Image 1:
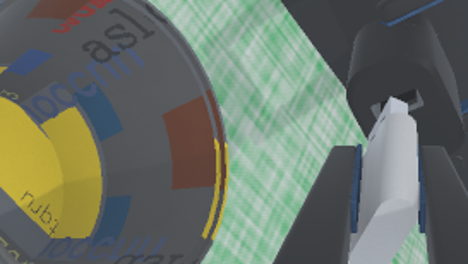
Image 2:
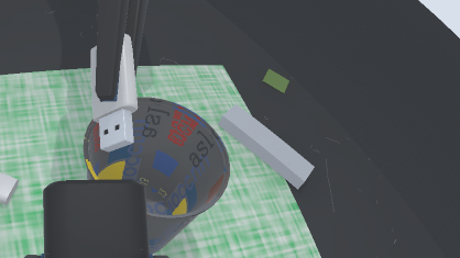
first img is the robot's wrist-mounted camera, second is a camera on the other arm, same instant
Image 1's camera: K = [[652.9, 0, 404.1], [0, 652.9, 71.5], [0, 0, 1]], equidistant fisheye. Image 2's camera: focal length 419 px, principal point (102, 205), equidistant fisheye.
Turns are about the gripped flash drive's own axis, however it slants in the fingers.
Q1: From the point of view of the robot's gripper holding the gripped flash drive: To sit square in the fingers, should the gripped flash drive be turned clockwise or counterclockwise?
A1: counterclockwise
